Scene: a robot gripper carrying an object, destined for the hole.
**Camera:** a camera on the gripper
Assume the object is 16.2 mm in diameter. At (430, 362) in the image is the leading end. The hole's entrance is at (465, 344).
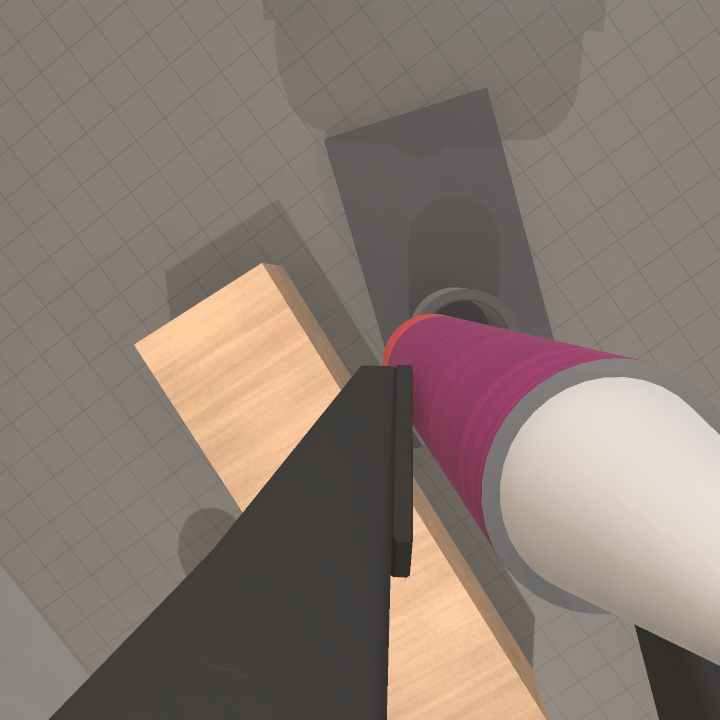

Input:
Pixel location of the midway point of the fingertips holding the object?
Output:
(486, 386)

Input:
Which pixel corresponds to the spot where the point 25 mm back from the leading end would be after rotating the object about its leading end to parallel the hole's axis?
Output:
(437, 385)

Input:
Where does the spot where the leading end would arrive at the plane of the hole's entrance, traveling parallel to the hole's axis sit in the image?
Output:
(423, 340)

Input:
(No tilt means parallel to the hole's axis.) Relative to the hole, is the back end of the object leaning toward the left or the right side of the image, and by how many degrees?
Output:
Toward the right side, 7 degrees

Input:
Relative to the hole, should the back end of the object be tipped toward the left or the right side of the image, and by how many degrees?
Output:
Toward the left side, 7 degrees

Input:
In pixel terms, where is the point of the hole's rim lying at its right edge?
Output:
(508, 344)

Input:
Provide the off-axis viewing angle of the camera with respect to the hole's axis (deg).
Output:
7

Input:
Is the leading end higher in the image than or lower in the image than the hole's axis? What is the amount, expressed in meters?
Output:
0.0009 m higher

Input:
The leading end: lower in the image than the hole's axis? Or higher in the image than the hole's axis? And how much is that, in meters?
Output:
0.0009 m higher

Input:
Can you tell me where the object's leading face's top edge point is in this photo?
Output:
(431, 319)

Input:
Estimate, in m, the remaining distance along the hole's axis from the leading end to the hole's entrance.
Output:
Unclear from nearly end-on: roughly 0.0400 to 0.0570 m. A side view would settle it.

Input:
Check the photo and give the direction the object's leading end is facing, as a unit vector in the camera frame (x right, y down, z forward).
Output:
[-0.07, -0.12, 0.99]

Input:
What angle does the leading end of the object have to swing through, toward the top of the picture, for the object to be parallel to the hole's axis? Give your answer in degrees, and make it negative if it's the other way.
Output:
1

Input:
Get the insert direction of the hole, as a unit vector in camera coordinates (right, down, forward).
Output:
[0.05, -0.13, 0.99]

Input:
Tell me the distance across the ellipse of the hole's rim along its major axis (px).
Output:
87

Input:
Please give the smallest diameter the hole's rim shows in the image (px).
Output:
85

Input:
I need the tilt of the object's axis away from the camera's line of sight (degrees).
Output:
11

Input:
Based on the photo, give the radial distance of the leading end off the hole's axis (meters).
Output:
0.0095
